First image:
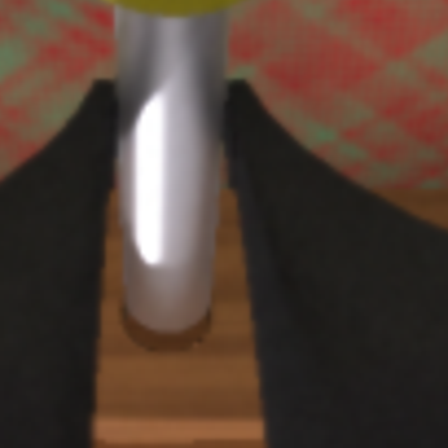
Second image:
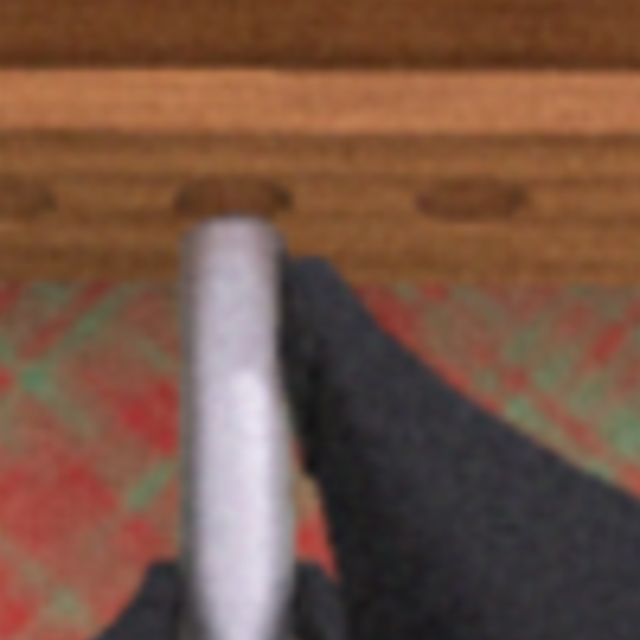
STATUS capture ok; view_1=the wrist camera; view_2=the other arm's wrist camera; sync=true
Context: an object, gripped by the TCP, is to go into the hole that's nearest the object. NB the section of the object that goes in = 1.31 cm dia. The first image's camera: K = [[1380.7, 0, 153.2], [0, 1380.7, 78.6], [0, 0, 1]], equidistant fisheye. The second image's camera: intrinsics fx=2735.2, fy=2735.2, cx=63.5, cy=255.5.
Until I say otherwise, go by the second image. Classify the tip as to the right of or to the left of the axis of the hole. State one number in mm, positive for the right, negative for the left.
0
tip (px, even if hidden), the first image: (167, 300)
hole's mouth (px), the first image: (167, 310)
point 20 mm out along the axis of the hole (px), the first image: (168, 243)
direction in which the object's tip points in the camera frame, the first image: [0.00, 0.61, 0.79]
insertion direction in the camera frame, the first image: [0.00, 0.61, 0.79]
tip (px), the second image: (233, 229)
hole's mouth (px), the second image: (232, 203)
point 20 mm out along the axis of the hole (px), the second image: (234, 355)
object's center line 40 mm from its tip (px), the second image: (235, 544)
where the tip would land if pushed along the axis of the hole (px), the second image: (232, 203)
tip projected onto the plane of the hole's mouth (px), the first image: (167, 311)
